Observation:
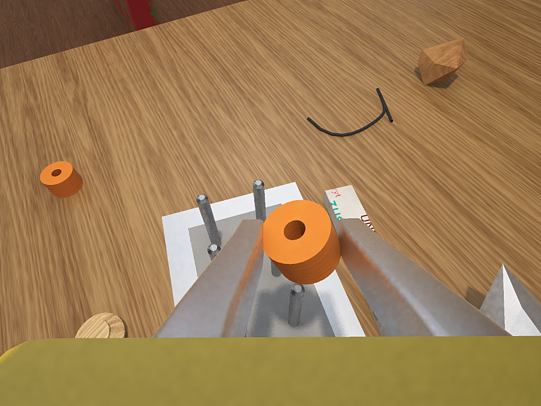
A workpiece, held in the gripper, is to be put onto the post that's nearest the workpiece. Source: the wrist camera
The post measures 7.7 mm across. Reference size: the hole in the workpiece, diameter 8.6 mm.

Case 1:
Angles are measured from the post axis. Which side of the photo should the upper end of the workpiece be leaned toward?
The right.
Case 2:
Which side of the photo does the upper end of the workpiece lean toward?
The left.
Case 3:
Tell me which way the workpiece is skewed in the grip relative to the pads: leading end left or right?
Right
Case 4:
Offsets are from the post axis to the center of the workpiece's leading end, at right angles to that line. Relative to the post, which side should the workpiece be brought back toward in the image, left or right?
Left
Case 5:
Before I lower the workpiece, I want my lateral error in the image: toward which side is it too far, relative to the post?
The right.
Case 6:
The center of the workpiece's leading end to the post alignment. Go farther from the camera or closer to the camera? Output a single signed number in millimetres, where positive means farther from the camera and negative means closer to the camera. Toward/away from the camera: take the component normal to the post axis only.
0.4
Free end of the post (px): (297, 288)
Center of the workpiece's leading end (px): (308, 253)
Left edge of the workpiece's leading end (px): (277, 252)
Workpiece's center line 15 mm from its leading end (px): (297, 235)
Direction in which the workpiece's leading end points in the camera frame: [0.36, 0.56, 0.75]
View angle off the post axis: 21°
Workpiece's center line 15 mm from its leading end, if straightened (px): (311, 235)
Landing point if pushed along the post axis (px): (302, 290)
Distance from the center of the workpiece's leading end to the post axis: 2.6 mm
